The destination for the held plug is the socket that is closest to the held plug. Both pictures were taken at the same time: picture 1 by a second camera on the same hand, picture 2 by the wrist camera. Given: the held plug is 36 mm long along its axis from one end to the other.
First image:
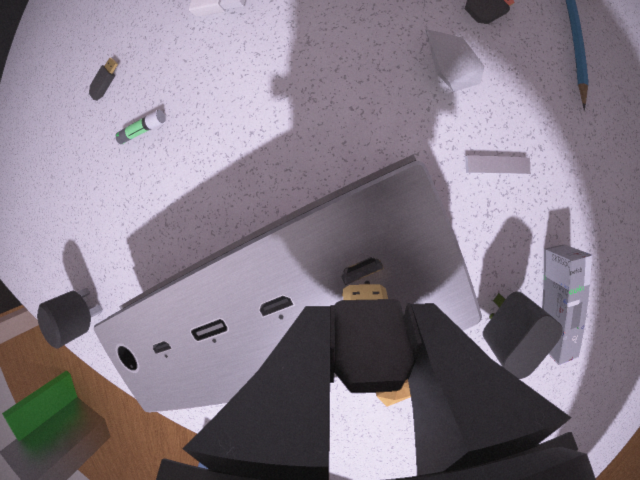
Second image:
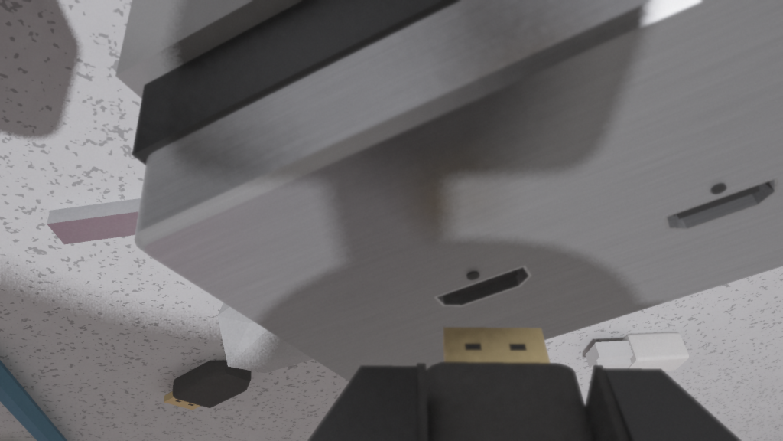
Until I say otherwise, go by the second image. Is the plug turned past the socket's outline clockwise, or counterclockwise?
clockwise
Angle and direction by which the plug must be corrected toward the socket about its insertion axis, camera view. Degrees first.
27° counterclockwise
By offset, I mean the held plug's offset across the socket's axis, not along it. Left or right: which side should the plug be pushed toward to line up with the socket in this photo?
right
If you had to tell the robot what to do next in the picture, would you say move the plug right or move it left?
I'd say move it right.
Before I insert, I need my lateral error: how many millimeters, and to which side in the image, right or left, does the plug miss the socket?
0.7 mm, left
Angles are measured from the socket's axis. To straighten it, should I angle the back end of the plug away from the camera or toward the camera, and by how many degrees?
Away from the camera, 22 degrees
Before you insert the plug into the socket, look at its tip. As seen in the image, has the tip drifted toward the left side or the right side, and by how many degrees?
The right side, 3 degrees
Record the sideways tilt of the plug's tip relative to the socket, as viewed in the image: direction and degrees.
Right, 3°
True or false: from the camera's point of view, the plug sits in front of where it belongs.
True
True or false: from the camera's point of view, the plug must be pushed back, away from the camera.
True
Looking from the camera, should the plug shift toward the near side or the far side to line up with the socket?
Far side
